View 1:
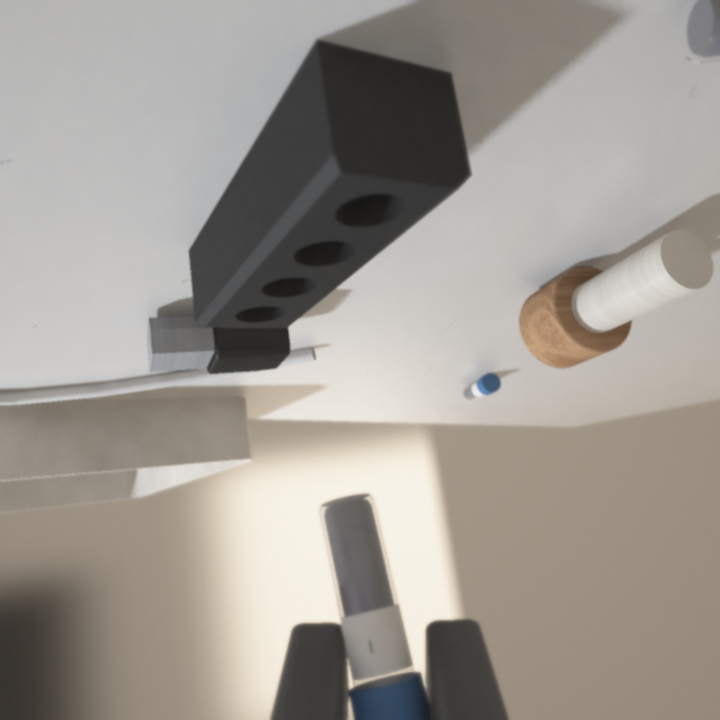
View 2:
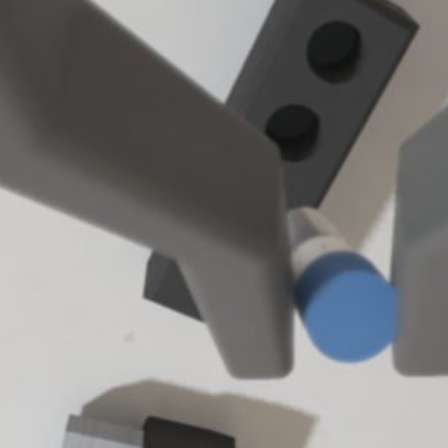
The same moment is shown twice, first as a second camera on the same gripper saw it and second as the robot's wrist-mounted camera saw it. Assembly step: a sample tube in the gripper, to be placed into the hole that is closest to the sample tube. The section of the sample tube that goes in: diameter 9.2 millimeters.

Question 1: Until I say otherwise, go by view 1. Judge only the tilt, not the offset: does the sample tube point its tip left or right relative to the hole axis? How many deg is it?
5 deg left
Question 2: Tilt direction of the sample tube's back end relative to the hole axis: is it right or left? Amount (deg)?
5 deg right
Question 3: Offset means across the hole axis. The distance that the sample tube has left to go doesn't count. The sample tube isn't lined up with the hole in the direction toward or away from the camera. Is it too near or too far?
Too far
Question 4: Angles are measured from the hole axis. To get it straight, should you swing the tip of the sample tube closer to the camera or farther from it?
closer
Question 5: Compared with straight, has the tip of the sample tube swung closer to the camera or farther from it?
farther
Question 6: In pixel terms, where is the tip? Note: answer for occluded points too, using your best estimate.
(345, 500)
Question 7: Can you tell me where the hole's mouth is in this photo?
(324, 254)
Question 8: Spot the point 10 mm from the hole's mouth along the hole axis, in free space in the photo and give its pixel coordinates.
(332, 309)
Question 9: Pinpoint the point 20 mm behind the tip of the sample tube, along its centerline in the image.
(373, 631)
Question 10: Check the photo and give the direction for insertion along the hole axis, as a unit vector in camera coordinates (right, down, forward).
[-0.14, -0.97, 0.22]
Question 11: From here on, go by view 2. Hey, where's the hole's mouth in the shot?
(294, 133)
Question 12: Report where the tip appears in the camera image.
(302, 236)
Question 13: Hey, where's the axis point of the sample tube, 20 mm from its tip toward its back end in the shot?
(328, 277)
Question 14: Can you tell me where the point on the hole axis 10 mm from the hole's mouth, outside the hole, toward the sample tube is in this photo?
(298, 150)
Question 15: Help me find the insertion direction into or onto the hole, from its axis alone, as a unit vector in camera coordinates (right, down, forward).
[-0.13, -0.51, 0.85]
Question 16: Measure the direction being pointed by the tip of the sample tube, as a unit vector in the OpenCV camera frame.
[-0.21, -0.39, 0.90]
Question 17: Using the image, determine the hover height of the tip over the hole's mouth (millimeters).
41
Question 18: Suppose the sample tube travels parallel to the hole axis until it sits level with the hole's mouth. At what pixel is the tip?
(282, 149)
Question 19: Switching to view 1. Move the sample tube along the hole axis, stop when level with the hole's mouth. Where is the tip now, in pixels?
(313, 262)
